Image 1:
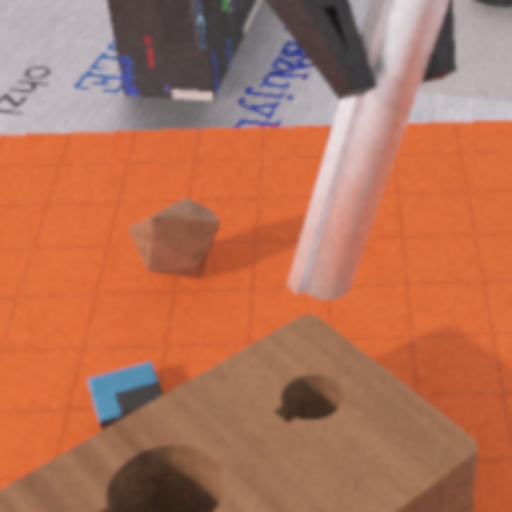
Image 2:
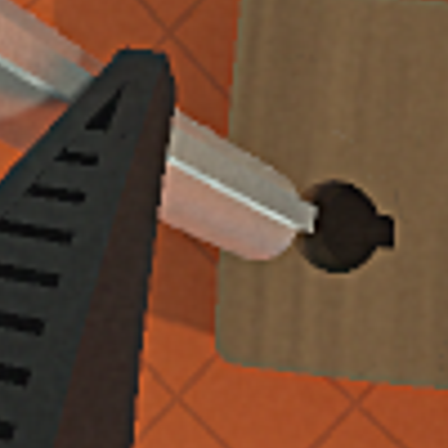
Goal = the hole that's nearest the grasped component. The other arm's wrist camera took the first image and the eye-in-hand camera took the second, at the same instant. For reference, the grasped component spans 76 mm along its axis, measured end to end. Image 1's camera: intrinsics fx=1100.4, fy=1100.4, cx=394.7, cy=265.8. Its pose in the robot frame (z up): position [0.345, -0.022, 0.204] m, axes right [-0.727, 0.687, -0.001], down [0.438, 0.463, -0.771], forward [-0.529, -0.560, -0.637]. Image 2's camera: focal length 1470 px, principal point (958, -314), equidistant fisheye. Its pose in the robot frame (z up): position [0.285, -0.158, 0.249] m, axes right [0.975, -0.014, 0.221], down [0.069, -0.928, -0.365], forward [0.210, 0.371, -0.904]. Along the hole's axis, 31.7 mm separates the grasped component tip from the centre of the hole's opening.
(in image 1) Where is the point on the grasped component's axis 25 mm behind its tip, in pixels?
(352, 185)
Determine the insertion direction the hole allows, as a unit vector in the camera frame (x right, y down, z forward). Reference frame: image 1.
[0.00, 0.77, 0.64]
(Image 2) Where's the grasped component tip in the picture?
(260, 215)
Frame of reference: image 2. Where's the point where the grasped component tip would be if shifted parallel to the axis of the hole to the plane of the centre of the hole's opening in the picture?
(310, 219)
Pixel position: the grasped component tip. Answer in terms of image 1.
(321, 282)
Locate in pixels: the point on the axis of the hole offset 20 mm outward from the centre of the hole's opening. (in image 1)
(307, 331)
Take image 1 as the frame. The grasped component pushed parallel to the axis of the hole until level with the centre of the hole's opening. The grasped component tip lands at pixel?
(327, 389)
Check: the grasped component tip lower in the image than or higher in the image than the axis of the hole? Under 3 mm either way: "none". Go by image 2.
none
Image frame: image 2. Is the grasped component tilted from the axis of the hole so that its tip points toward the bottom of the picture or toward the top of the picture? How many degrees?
down, 10 deg
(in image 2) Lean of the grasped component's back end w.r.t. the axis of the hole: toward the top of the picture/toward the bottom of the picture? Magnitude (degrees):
up, 10 deg
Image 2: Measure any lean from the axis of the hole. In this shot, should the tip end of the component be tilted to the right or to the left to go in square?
It should be tilted to the left.
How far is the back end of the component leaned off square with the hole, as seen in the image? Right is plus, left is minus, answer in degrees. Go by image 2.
-13°
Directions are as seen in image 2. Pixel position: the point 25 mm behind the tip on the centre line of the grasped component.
(169, 166)
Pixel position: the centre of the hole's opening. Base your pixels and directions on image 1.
(312, 396)
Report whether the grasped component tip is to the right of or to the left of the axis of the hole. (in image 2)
left
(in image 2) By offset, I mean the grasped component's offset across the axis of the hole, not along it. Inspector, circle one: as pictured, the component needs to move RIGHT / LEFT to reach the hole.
Right
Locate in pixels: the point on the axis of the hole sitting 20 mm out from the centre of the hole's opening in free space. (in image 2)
(307, 224)
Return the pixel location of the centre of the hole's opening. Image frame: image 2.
(335, 226)
